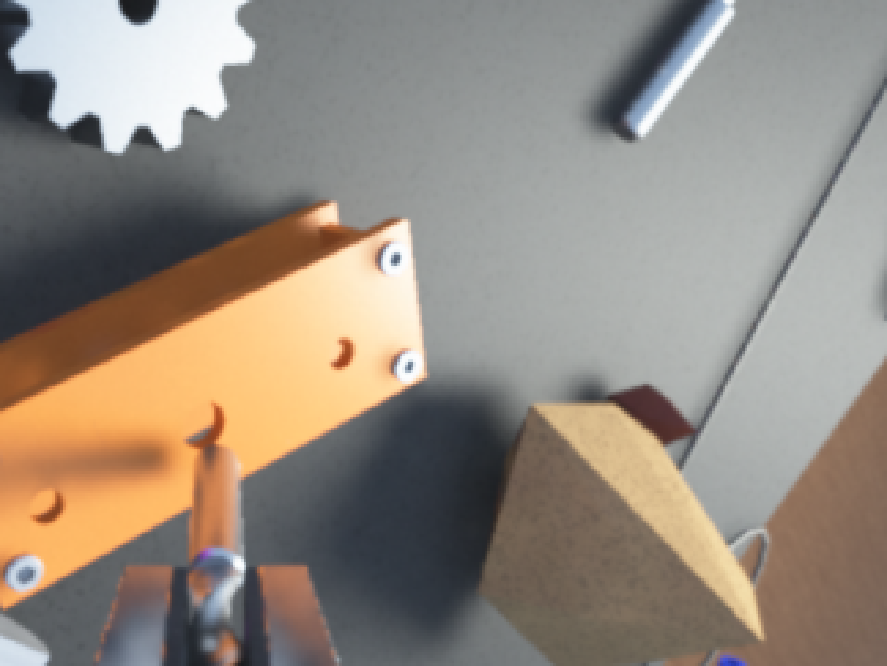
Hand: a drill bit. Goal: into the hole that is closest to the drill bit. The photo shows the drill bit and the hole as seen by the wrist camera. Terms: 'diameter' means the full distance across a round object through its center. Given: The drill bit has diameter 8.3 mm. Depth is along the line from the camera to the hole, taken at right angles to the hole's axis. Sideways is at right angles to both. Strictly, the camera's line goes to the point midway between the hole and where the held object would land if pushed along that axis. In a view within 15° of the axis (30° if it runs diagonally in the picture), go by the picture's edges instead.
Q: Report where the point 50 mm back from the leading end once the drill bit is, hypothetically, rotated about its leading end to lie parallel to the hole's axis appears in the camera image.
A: (398, 583)
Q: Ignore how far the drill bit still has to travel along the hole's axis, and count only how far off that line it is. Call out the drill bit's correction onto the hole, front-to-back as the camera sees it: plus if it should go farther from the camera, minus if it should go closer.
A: -3.7 mm
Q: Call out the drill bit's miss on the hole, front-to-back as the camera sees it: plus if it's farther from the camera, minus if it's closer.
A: +3.7 mm
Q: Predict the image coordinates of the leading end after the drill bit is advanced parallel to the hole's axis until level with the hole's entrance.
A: (203, 455)
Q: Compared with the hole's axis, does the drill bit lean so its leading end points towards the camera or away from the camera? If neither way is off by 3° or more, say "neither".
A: Away
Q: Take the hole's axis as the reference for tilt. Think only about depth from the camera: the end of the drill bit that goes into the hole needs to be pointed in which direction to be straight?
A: Toward the camera
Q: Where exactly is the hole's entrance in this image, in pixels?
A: (203, 425)
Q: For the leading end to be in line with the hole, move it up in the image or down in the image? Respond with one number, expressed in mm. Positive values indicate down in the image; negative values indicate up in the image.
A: -4.6
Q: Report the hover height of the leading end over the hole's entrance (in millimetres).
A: 4.4 mm
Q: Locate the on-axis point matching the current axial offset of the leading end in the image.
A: (216, 433)
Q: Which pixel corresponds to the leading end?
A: (216, 463)
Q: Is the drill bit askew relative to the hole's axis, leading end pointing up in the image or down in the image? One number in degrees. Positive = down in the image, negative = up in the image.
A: -19
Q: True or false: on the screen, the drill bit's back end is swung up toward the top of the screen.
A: False
